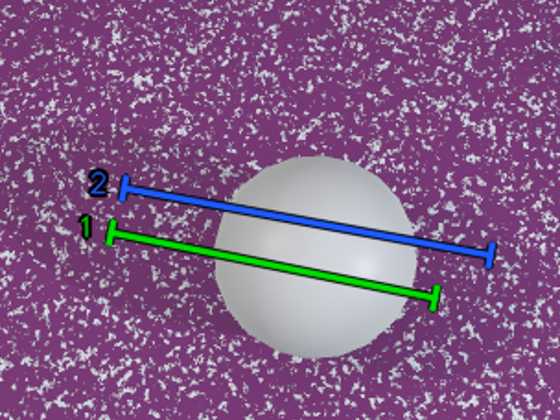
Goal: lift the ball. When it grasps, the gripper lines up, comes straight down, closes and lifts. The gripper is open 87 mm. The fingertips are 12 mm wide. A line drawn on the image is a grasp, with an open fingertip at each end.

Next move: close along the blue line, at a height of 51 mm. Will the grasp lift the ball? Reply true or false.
false
